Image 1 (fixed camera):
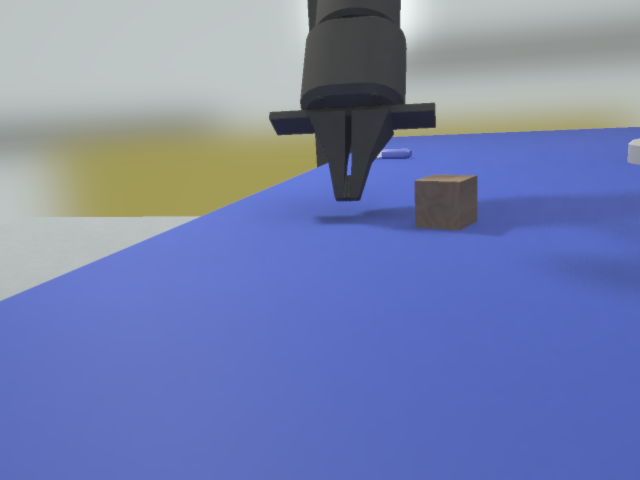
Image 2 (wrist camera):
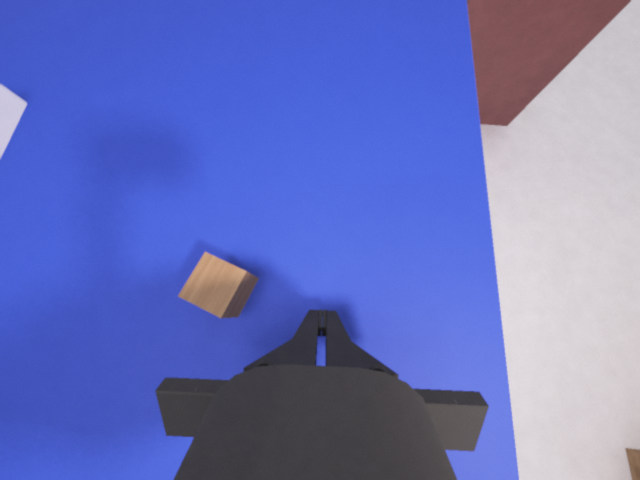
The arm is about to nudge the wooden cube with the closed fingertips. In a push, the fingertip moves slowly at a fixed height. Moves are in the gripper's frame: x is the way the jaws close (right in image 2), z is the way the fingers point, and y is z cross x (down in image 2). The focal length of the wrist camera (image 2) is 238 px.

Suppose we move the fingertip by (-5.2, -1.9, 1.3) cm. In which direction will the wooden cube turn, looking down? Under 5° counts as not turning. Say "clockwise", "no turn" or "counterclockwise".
counterclockwise
